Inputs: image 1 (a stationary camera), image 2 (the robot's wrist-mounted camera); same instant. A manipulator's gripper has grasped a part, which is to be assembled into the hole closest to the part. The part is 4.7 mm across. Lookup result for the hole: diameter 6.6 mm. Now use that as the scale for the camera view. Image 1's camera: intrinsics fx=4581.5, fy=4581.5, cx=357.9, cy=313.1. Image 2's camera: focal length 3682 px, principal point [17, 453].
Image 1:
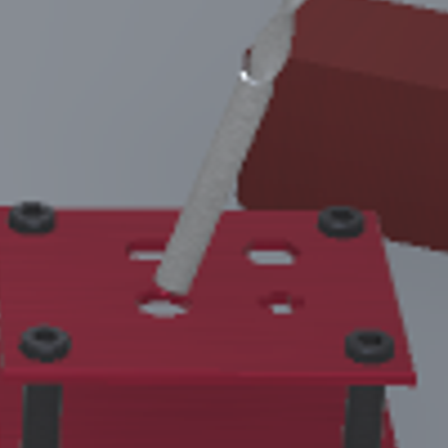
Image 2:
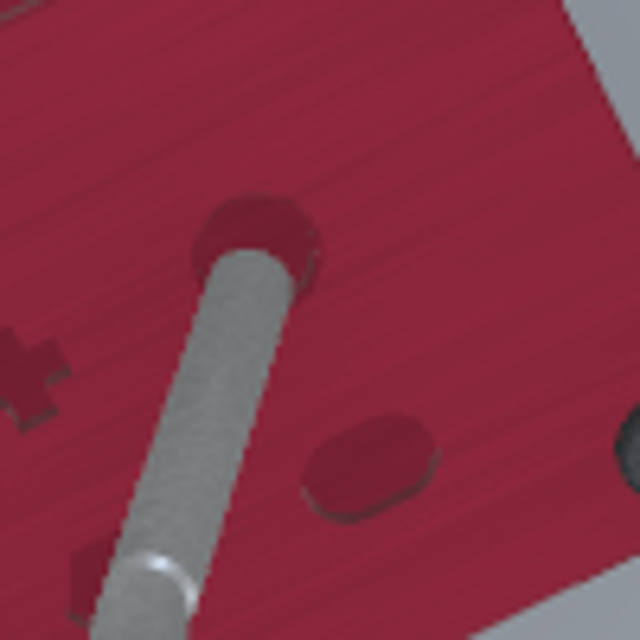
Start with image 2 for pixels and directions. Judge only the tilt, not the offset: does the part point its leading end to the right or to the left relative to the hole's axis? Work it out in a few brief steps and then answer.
Leading end at [252, 281]
30 mm back along its center line: [151, 591]
If it were straight, that would be at [307, 460]
The difference has a component of 189.5 px to the left
At about 20.47 px/mm, that's 189.5 / 20.47 = 9.3 mm
Its tail end leans asin(9.3 / 30) = 18° that way, so its leading end points to the right
=> right
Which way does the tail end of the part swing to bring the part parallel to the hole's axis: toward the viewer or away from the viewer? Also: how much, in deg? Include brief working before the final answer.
Leading end at [252, 281]
30 mm back along its center line: [151, 591]
If it were straight, that would be at [307, 460]
The difference has a component of 93.1 px away from the viewer
At about 19.11 px/mm, that's 93.1 / 19.11 = 4.9 mm
Its tail end leans asin(4.9 / 30) = 9° that way, so its leading end points toward the viewer
=> toward, 9°
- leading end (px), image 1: [169, 287]
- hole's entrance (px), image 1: [162, 301]
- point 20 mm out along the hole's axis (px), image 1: [170, 163]
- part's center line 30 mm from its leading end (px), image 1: [257, 81]
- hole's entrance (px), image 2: [257, 256]
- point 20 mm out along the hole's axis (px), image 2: [292, 365]
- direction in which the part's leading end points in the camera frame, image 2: [0.22, -0.55, 0.81]
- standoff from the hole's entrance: 1.8 mm
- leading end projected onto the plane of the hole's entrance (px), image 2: [249, 272]
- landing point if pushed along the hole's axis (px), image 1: [169, 299]
